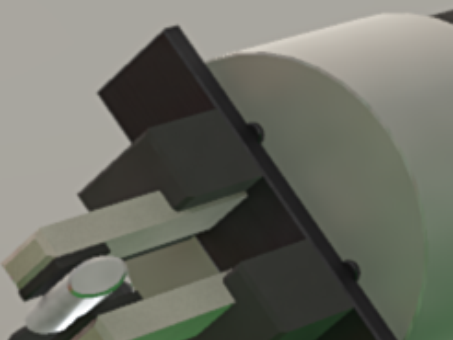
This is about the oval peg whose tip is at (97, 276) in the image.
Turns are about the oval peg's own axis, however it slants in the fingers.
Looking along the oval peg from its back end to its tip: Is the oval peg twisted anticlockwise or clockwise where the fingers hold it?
Anticlockwise
